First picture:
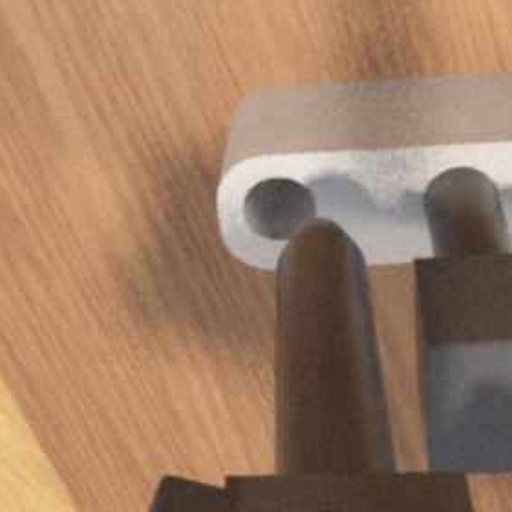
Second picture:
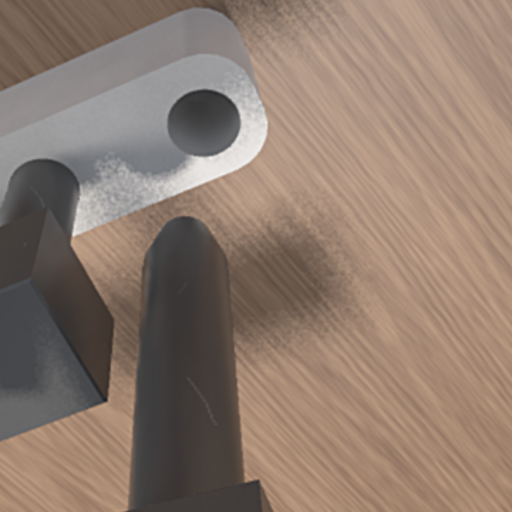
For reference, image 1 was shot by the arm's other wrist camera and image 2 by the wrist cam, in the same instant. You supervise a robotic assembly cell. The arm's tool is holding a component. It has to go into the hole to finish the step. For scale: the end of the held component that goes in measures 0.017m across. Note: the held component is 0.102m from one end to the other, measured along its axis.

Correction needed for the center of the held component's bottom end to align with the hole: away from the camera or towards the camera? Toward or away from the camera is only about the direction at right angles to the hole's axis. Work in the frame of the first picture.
Away
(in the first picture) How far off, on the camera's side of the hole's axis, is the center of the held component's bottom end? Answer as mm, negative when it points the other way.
11.1
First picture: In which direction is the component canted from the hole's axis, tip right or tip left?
Left
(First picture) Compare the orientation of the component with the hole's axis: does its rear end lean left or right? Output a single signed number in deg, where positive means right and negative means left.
2
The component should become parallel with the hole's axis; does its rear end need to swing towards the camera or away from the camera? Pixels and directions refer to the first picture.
Away
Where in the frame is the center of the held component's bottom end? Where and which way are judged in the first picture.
(319, 241)
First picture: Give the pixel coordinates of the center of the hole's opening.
(279, 209)
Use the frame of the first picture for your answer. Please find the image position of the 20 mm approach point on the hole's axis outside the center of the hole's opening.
(275, 260)
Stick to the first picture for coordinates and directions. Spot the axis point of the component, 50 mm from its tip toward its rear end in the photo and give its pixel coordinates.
(331, 413)
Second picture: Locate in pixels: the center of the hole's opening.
(203, 123)
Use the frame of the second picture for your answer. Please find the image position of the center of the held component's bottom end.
(185, 237)
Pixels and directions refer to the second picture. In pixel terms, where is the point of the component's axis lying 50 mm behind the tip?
(186, 418)
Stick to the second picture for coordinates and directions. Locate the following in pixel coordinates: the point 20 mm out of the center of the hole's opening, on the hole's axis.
(207, 161)
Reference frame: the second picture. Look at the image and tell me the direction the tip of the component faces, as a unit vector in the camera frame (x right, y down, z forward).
[0.01, -0.47, 0.88]
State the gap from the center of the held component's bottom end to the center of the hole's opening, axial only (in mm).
29.0 mm
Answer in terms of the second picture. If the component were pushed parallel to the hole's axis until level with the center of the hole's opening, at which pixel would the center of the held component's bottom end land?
(182, 175)
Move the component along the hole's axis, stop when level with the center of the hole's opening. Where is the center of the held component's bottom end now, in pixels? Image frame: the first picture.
(319, 168)
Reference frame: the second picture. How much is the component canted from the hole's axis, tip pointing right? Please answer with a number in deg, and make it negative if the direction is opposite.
1
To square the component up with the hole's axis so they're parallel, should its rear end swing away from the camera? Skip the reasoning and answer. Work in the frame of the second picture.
No
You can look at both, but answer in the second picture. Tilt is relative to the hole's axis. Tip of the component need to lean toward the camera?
No
